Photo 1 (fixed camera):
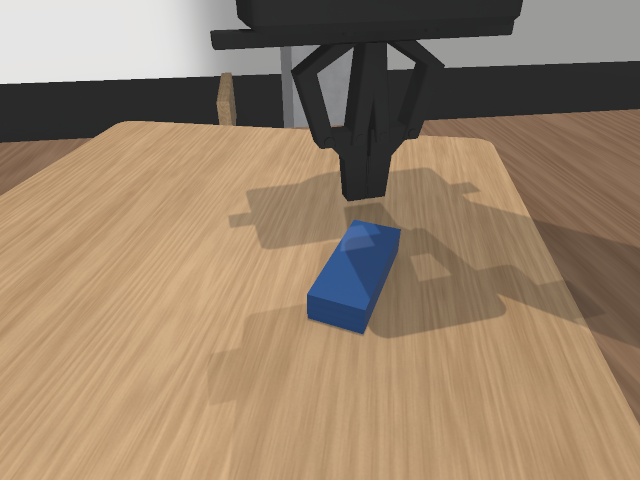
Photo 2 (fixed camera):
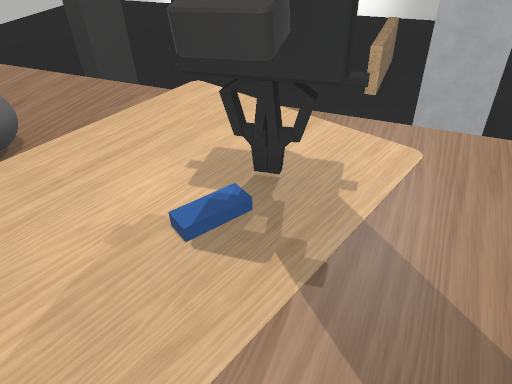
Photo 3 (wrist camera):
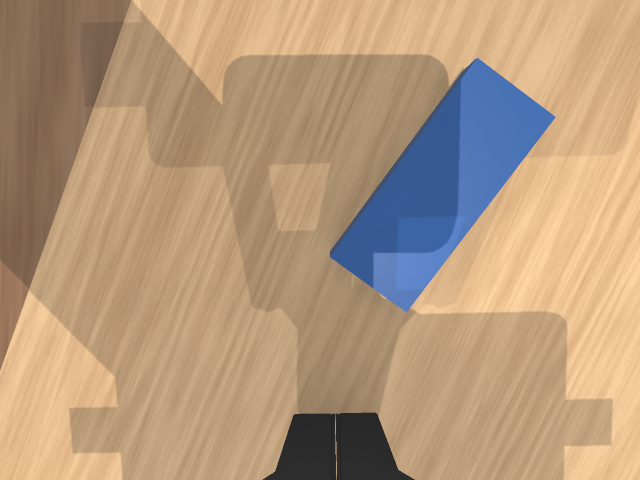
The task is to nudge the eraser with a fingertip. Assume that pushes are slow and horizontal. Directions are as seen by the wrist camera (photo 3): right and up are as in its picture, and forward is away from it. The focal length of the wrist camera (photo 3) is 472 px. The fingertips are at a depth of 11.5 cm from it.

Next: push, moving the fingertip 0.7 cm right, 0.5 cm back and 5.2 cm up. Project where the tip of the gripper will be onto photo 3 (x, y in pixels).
(368, 218)

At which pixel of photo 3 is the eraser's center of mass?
(434, 188)

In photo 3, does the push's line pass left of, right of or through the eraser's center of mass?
Left of it

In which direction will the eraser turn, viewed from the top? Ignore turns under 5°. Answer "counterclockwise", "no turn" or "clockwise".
clockwise

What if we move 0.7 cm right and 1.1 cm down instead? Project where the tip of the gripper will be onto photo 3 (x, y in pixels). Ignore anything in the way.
(362, 478)

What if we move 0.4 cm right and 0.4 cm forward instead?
(352, 425)
